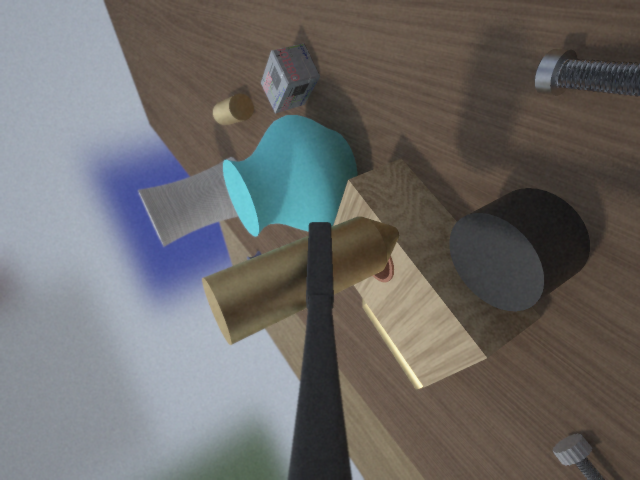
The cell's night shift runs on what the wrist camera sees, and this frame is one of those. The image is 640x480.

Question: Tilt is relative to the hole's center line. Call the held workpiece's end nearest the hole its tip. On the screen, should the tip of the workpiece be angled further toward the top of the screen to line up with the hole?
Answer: Yes

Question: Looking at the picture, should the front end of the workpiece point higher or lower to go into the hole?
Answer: higher

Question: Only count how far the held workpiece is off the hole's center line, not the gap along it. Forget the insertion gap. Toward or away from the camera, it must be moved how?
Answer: Away from the camera

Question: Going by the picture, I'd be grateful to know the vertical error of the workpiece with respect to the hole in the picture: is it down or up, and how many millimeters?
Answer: Up, 5.9 mm

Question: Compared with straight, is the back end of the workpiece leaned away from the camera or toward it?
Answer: Toward the camera
